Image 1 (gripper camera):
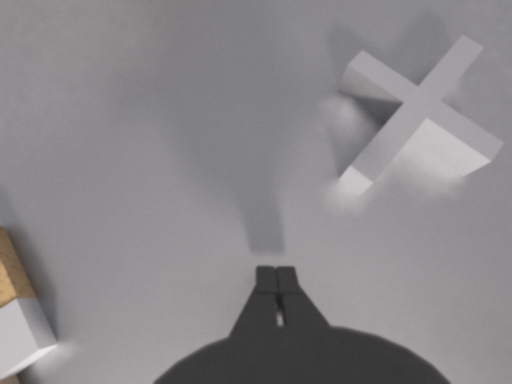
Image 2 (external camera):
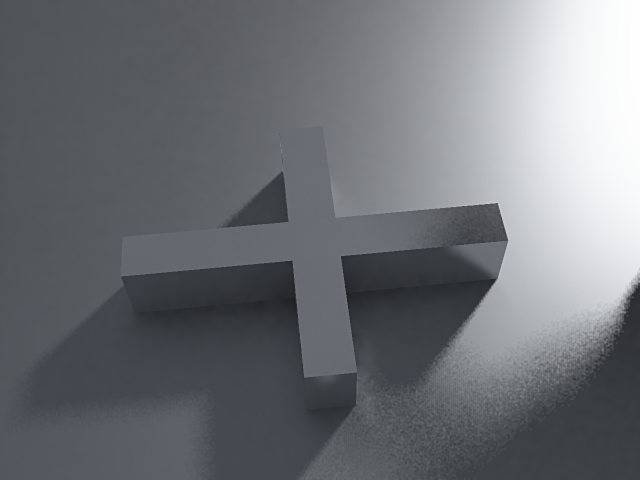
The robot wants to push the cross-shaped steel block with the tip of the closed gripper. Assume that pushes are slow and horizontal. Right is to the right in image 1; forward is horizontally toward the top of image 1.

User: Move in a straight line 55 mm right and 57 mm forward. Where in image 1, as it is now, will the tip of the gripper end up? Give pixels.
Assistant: (375, 166)

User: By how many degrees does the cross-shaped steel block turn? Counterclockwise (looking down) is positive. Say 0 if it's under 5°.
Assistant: 0

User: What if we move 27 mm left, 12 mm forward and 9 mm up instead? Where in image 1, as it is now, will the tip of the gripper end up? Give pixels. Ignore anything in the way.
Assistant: (217, 248)
